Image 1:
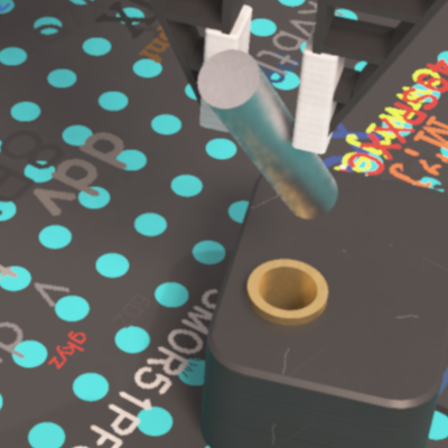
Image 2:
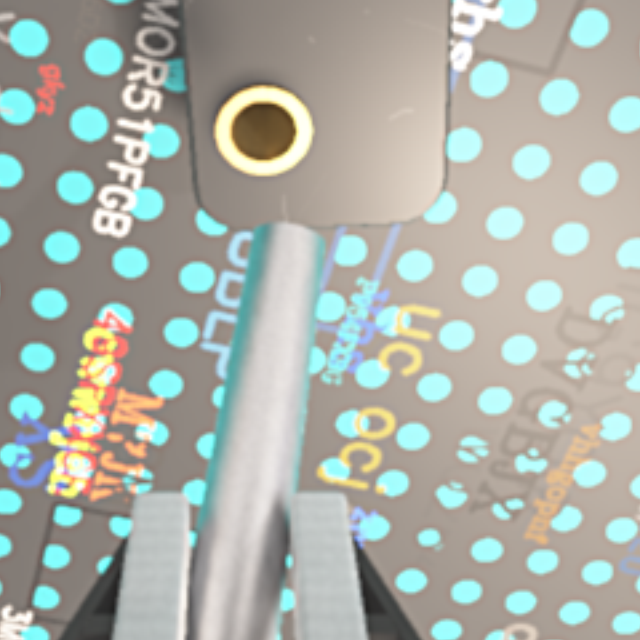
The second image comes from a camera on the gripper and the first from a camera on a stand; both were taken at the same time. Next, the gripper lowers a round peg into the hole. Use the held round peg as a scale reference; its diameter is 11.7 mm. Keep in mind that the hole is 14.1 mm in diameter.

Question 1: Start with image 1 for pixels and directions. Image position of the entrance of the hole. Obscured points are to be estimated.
(287, 288)
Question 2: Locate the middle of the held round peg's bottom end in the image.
(311, 193)
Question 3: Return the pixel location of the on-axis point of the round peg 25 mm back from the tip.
(283, 155)
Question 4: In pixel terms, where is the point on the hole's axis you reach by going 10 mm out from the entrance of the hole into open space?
(291, 258)
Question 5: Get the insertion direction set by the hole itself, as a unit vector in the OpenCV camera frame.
[0.01, 0.73, 0.68]
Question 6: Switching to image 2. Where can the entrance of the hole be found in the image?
(263, 131)
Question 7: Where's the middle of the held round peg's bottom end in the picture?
(288, 240)
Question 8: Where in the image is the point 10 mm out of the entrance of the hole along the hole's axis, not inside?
(265, 154)
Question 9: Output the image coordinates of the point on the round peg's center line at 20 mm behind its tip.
(268, 373)
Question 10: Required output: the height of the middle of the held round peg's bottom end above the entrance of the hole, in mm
34.1
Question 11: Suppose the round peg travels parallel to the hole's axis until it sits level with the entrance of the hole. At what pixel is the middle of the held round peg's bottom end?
(278, 142)
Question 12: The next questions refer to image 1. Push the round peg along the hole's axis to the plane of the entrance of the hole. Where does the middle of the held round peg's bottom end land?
(297, 298)
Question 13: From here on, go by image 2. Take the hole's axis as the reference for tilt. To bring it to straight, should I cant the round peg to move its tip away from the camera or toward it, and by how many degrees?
Tip away from the camera, 30°
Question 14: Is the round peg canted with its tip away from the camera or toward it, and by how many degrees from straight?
Tip toward the camera, 30°
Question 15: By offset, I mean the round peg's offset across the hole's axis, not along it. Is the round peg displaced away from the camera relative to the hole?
Yes
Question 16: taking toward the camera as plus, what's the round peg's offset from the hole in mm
-2.7 mm
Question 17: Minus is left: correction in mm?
-2.7 mm
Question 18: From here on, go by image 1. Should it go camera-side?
No.
